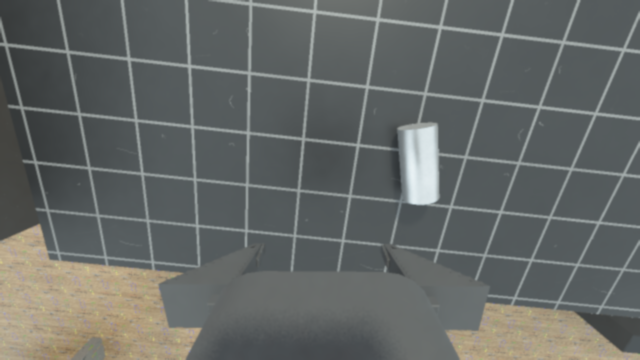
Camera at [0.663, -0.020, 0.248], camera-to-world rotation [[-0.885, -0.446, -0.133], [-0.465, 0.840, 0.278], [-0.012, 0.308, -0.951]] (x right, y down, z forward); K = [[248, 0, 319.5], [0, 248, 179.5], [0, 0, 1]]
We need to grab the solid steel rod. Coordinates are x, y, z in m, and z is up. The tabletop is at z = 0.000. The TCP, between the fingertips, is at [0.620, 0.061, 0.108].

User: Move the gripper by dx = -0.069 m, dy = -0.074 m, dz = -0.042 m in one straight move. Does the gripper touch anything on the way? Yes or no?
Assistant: No

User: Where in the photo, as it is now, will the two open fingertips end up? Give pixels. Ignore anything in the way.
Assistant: [398, 179] and [496, 179]

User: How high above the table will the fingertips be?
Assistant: 0.066 m
